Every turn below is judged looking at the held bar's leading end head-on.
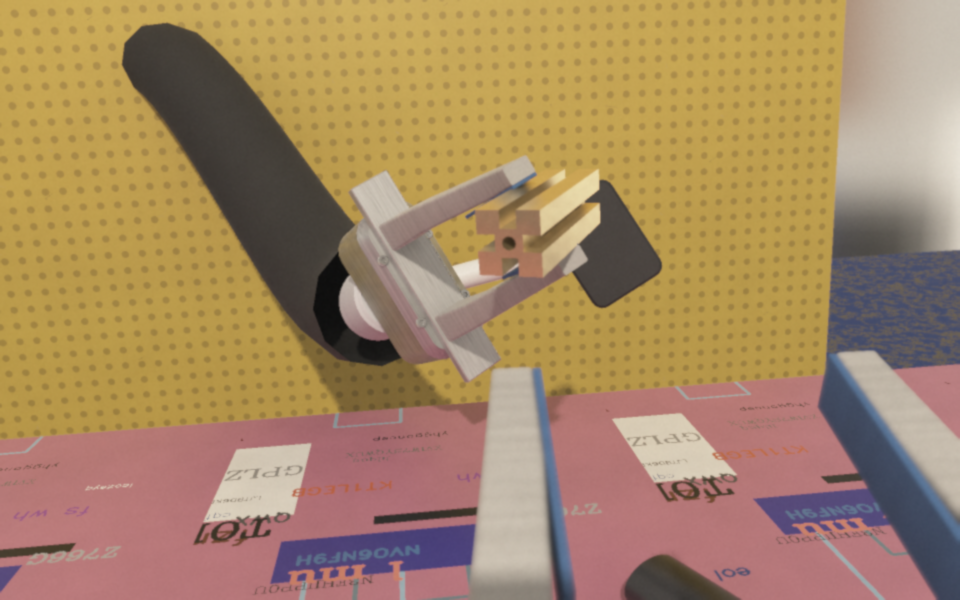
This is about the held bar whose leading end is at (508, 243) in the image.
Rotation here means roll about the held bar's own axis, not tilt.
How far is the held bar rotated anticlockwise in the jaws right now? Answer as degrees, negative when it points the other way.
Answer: -29
